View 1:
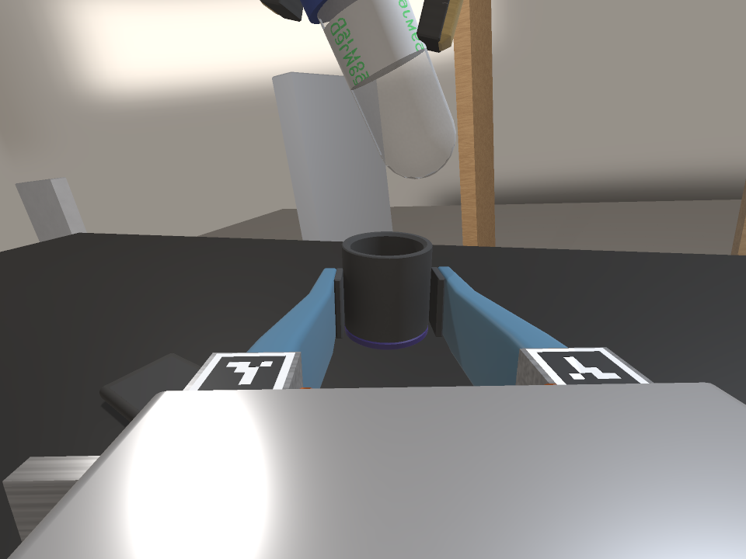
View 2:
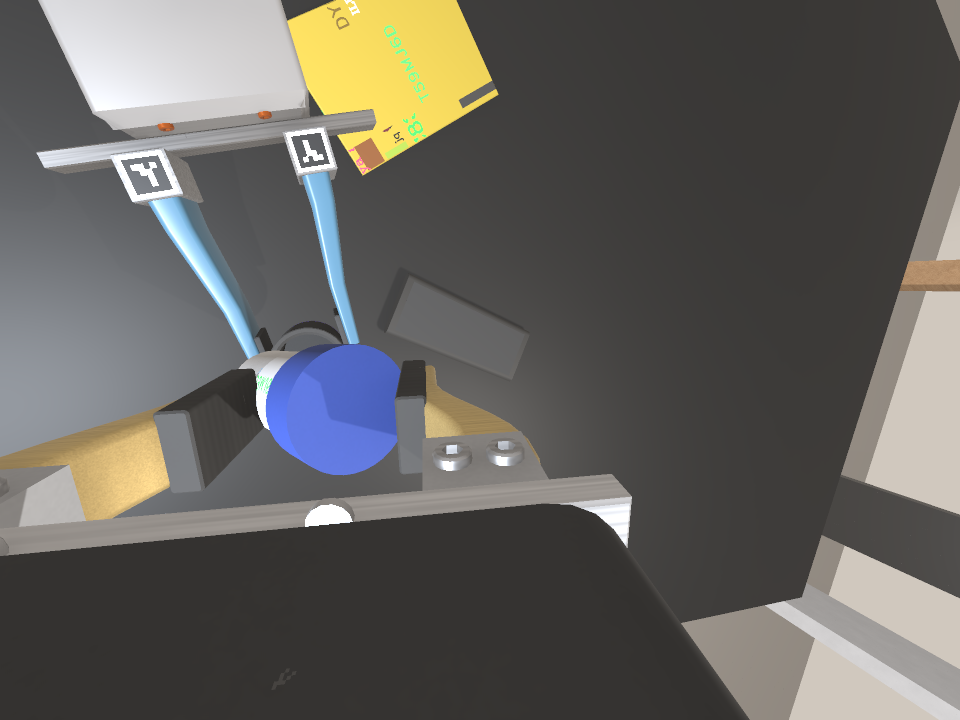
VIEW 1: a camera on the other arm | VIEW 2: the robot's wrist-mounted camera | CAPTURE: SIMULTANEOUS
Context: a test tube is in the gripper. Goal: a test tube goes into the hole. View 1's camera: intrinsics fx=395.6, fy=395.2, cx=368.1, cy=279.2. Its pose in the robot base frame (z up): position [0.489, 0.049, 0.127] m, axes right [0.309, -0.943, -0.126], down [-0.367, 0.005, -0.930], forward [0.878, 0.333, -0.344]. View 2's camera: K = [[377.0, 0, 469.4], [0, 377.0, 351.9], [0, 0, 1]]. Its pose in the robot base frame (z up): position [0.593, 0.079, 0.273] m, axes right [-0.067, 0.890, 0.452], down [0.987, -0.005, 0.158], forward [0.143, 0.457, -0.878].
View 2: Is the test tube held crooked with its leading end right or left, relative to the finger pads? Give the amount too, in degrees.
Left, 38 degrees
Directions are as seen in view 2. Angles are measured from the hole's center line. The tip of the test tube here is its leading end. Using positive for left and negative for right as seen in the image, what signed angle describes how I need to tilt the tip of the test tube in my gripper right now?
-25°
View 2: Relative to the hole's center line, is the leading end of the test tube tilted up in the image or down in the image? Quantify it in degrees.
Down, 6 degrees
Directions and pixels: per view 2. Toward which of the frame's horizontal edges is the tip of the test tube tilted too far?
Toward the bottom edge
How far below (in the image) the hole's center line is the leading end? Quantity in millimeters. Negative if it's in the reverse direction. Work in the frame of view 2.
2
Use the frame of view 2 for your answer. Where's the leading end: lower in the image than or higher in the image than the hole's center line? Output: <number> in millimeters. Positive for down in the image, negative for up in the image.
2
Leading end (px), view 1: (430, 174)
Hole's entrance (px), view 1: (386, 243)
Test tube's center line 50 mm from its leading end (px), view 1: (369, 24)
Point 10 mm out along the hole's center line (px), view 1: (387, 217)
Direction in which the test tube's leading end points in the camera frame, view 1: [0.43, 0.83, 0.34]
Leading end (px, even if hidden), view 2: (264, 384)
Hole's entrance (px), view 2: (309, 364)
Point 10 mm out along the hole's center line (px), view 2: (308, 369)
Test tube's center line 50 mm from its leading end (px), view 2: (316, 398)
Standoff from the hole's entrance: 26 mm
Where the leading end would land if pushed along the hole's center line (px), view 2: (273, 370)
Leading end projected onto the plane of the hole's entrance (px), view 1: (427, 244)
